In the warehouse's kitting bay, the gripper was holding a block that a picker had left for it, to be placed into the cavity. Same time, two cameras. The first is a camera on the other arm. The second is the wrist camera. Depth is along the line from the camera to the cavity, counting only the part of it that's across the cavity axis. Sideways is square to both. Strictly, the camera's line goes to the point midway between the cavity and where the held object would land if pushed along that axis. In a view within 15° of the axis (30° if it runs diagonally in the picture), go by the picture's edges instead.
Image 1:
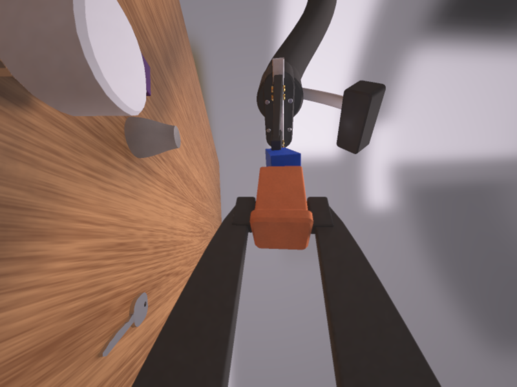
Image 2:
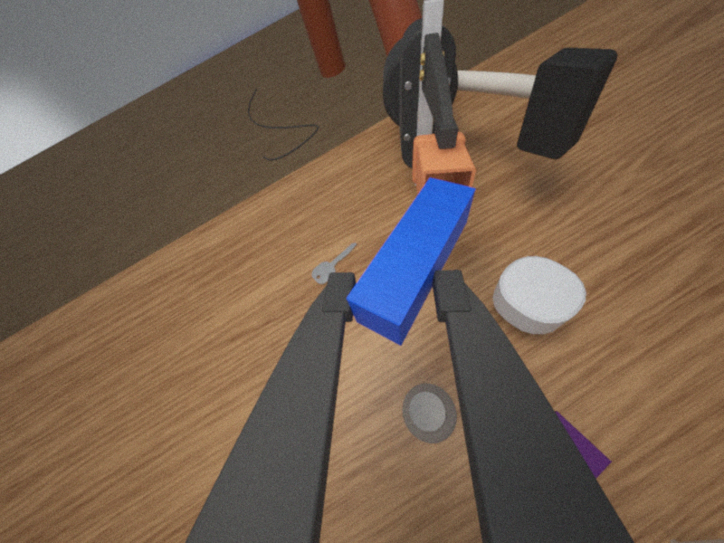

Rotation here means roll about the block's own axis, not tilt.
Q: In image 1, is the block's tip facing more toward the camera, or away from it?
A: Toward
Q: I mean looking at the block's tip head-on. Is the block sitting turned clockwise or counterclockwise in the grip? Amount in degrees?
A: 2° clockwise
